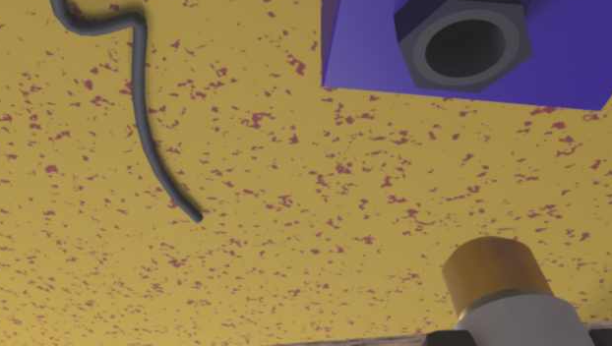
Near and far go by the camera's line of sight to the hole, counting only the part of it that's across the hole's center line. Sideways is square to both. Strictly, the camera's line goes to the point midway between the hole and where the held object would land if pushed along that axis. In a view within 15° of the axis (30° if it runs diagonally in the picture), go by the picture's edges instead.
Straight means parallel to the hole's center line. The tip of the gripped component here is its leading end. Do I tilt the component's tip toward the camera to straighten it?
Yes.
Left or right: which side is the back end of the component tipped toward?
Right
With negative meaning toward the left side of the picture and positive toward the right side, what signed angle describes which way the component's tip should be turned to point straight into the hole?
+9°
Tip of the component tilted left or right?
Left
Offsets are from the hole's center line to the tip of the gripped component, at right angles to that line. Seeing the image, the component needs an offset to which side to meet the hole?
The right
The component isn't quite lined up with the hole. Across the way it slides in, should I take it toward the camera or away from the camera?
toward
